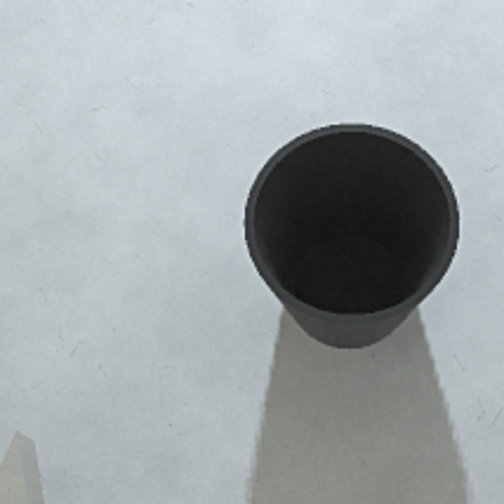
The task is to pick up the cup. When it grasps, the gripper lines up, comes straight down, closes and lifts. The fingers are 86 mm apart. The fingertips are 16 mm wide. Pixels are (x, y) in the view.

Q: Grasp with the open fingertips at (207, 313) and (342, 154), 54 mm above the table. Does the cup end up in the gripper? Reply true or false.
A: false
